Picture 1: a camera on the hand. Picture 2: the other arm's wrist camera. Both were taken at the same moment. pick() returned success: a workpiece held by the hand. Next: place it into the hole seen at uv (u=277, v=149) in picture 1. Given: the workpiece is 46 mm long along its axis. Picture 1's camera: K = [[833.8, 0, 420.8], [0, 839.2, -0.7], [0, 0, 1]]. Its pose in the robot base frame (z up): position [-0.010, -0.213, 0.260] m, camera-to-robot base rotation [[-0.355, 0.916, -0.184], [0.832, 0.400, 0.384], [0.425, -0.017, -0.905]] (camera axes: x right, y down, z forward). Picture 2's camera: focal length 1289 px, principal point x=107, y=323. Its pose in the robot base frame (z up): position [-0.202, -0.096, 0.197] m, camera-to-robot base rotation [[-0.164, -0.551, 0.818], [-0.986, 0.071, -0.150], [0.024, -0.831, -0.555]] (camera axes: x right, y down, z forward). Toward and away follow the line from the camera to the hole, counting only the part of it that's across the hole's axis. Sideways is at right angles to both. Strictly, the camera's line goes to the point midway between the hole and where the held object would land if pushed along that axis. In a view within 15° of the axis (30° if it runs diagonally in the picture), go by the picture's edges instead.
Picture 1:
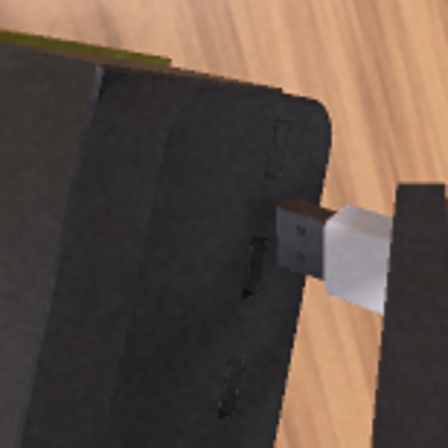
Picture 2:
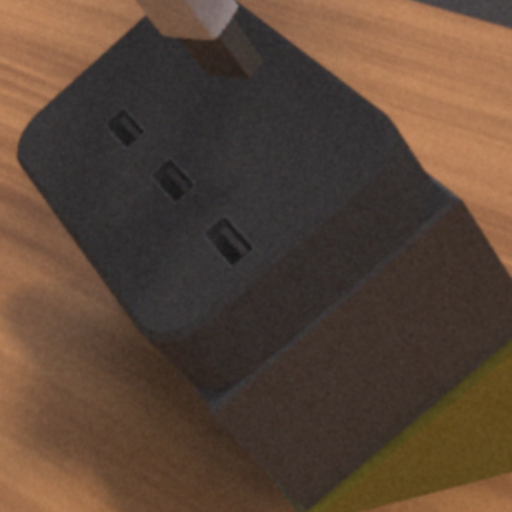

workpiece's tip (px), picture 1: x=283, y=230
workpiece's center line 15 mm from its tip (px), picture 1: x=350, y=253
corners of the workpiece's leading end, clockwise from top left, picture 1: x=275, y=206, x=290, y=196, x=291, y=253, x=276, y=265
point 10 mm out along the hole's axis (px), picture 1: x=314, y=158
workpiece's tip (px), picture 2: x=234, y=68
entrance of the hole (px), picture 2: x=228, y=241
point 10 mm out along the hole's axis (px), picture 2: x=200, y=208
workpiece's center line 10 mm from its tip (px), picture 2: x=206, y=30
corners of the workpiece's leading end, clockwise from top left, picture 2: x=219, y=56, x=264, y=61, x=251, y=80, x=206, y=75
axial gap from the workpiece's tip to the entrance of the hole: 19.9 mm
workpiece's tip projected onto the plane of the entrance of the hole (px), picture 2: x=286, y=137
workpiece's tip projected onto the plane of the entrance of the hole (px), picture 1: x=202, y=206
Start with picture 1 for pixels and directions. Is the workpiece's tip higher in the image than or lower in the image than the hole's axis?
lower
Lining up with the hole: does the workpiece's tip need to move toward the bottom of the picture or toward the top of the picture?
up
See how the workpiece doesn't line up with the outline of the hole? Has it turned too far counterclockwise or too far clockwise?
counterclockwise
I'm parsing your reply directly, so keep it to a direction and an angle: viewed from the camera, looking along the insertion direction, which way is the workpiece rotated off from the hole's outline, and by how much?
counterclockwise 22°
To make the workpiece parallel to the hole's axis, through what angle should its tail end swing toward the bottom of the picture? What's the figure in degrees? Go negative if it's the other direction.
-1
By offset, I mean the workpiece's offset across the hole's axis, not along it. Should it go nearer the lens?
No
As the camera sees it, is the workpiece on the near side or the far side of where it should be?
the near side
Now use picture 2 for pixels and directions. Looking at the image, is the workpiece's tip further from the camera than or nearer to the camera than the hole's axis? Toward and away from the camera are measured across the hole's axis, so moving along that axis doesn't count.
further
